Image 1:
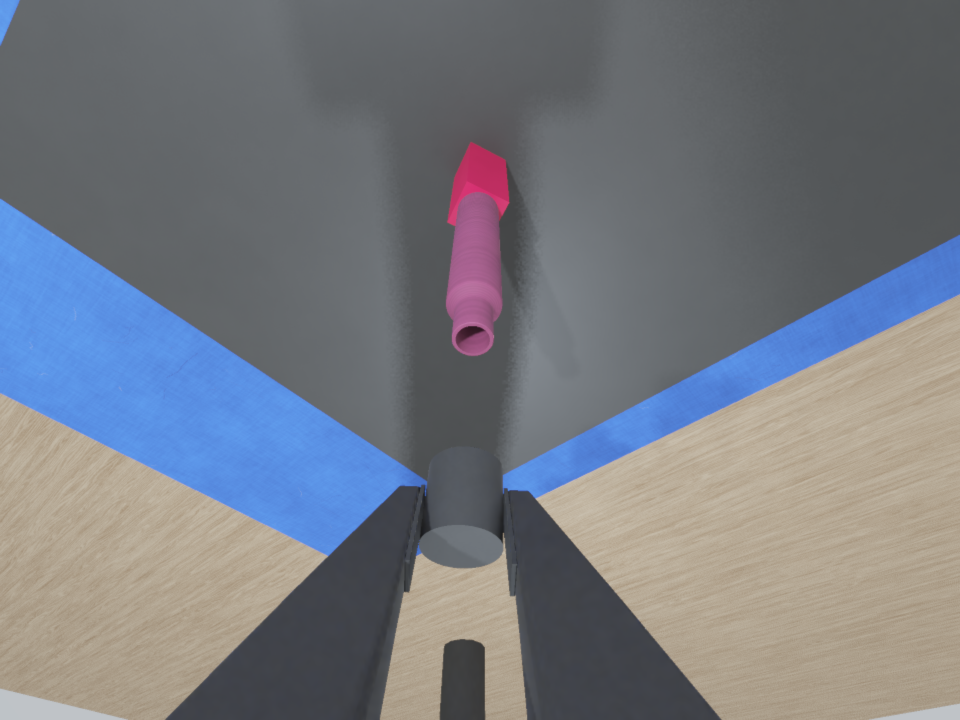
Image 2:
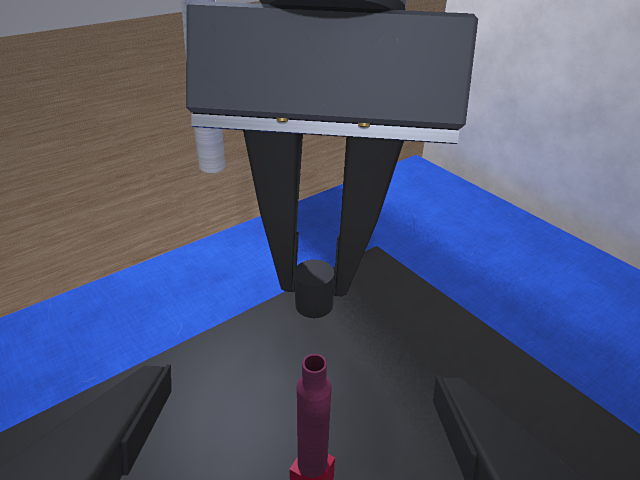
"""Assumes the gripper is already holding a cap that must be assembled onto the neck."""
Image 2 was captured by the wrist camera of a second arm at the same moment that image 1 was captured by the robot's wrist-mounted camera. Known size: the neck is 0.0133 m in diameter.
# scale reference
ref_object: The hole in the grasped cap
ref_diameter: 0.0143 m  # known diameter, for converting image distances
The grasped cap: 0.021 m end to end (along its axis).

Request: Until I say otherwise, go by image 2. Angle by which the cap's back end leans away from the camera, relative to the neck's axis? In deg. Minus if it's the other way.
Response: -1.1
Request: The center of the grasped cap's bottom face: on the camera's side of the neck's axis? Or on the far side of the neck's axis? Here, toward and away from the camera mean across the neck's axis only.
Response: camera's side
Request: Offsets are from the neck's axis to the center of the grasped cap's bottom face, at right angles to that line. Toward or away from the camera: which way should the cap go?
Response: Away from the camera
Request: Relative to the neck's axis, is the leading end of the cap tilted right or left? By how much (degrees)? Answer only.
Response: 1.1 degrees right
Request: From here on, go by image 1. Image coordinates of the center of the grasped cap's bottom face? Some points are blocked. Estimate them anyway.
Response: [466, 469]
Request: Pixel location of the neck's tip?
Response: [472, 339]
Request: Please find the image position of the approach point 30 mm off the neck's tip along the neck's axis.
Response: [469, 407]
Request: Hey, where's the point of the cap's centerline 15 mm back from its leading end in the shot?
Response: [462, 524]
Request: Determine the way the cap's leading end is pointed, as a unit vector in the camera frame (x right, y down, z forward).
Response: [0.03, -0.65, 0.76]
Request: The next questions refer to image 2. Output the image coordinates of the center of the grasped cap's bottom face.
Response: [314, 304]
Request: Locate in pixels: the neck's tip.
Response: [314, 363]
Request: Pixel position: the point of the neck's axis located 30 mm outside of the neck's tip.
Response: [315, 324]
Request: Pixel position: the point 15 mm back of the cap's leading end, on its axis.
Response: [314, 281]
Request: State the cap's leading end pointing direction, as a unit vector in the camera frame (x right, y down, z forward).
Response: [0.00, 0.79, 0.62]
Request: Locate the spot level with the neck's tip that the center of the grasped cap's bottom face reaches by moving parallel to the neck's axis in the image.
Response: [313, 369]
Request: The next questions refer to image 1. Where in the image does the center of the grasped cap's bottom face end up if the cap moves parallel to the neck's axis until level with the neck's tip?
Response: [471, 349]
